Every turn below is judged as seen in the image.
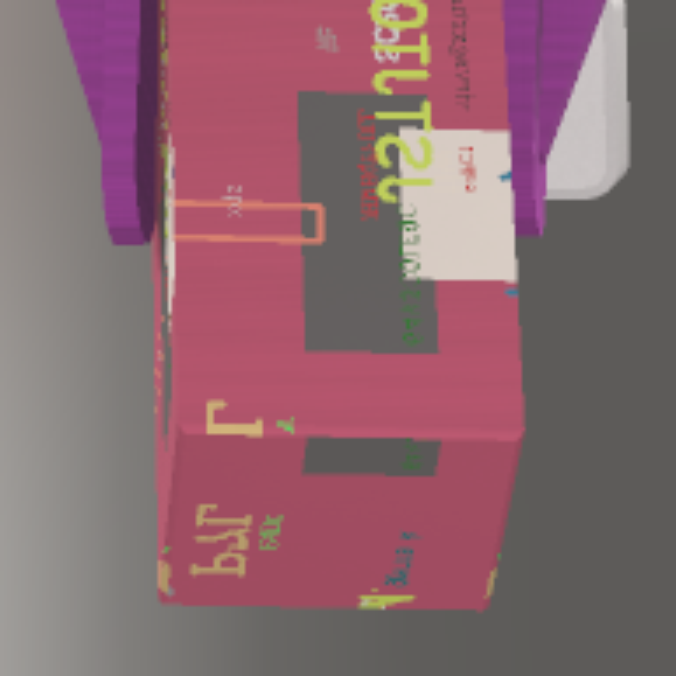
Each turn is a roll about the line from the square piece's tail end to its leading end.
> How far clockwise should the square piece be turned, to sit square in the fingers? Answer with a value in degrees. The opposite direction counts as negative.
-11

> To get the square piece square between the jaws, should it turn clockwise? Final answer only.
No

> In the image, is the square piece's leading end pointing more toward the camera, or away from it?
Toward
